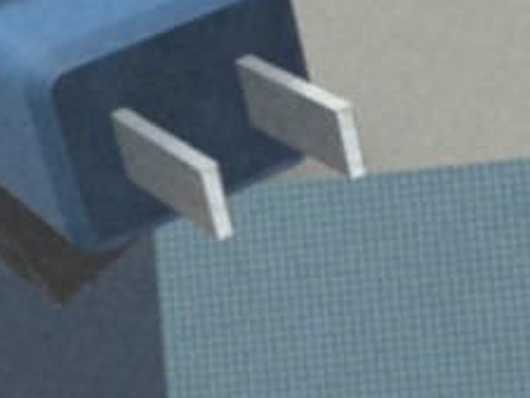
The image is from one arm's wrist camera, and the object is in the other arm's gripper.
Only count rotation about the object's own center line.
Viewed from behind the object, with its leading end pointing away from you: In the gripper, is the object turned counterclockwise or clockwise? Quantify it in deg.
18° counterclockwise
